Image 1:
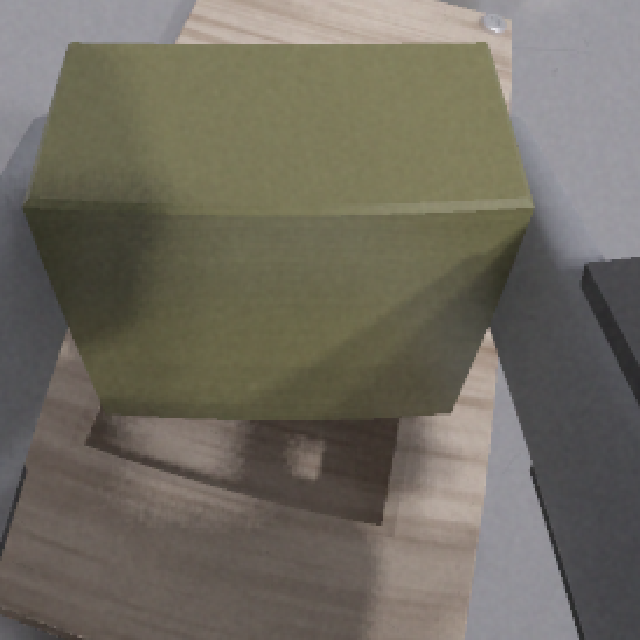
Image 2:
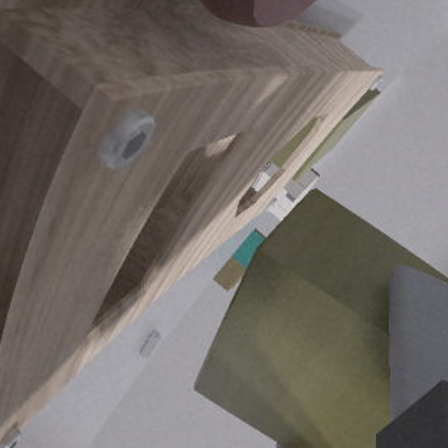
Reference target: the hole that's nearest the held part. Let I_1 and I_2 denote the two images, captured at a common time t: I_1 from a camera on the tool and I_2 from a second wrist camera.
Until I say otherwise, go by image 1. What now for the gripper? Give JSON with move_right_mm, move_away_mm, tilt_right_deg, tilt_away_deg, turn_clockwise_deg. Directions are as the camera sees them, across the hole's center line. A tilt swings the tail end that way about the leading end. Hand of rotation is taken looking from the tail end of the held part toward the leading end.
{"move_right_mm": -0.1, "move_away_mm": -4.5, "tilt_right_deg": 8, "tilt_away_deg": 1, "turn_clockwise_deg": 13}
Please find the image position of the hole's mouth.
(251, 423)
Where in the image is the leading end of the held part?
(278, 350)
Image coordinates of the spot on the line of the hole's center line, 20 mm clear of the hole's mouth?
(268, 377)
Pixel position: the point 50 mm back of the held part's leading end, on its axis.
(278, 118)
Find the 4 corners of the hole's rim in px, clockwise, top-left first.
(133, 320), (406, 393), (383, 524), (83, 442)
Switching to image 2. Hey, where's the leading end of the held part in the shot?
(244, 294)
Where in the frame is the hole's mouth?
(161, 239)
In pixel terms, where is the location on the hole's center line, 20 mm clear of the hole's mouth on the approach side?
(235, 301)
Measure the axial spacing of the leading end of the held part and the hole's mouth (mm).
20.5 mm
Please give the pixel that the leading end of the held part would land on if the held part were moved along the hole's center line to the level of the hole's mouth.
(171, 232)
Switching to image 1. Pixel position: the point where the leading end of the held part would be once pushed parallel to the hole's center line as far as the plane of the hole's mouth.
(260, 400)
